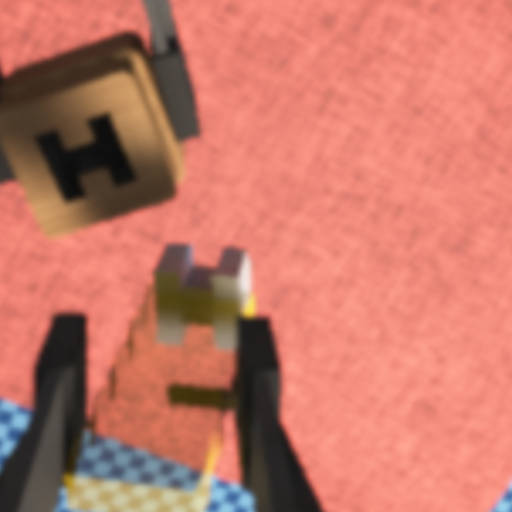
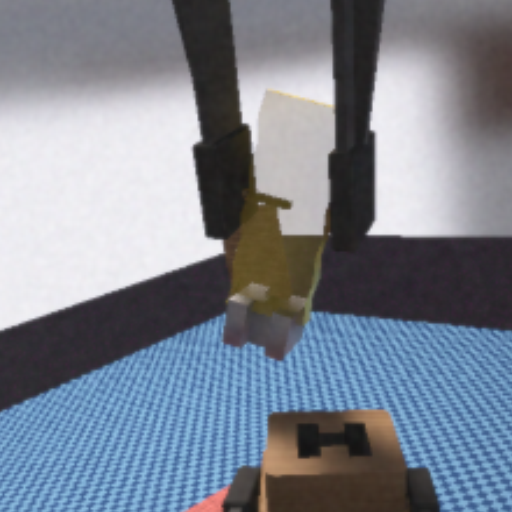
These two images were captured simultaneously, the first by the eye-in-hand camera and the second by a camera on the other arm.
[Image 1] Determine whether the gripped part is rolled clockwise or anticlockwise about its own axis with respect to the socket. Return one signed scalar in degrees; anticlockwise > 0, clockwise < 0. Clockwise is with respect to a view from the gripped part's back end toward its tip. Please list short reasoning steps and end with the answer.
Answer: Across its tip, its midline runs from (170, 275) to (247, 281)
Matched to the socket, that would run from (172, 285) to (245, 271)
So it's rolled about 18° clockwise
Final answer: -18
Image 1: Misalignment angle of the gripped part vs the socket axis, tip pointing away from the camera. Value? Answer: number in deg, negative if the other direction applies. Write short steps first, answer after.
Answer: If it were straight, the gripped part would be seen about 32° from end-on
It's seen about 34° from end-on
Its back end leans 34 - 32 = 2° further from the camera, so its tip points nearer to the camera
Final answer: -2
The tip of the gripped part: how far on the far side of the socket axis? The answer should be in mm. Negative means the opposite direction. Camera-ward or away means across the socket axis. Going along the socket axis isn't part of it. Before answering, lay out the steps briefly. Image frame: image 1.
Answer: Image 1: tip at (208, 278), socket at (86, 158)
Image 2: tip at (262, 342), socket at (332, 439)
Let g be the gap along the axis, d the offset away from image 1's camera, and s the offset to the right in image 1
s ≈ 25.4 mm
In image 1 it looks 17.6 mm out along the axis: 0.43 g + 0.89 d - 0.14 s = 17.6
In image 2 it looks 23.9 mm out along the axis: 0.88 g + 0.45 d + 0.16 s = 23.9
Solving: g = 13.8 mm, d = 17.1 mm
Final answer: 17.1
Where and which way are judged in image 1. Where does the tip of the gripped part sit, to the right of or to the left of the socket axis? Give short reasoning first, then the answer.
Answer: Tip at (208, 278), socket at (86, 158)
Gap along the axis ≈ 13.7 mm
Pushed straight in, it lands at (206, 243)
Its miss has a component of 126.3 px to the right
Scale that way ≈ 4.96 px/mm
Offset = 126.3 / 4.96 = 25.5 mm
Final answer: Right
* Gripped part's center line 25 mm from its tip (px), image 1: (181, 356)
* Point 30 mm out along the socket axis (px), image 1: (70, 232)
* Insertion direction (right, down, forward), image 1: [0.00, -0.37, 0.93]
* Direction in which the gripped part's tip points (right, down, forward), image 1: [0.21, -0.37, 0.90]
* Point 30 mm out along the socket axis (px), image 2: (335, 310)
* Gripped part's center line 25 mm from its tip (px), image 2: (281, 247)
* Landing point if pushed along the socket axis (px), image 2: (263, 392)
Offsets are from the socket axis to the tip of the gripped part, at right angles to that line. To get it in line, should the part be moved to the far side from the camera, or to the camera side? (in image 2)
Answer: To the camera side, 26.0 mm.
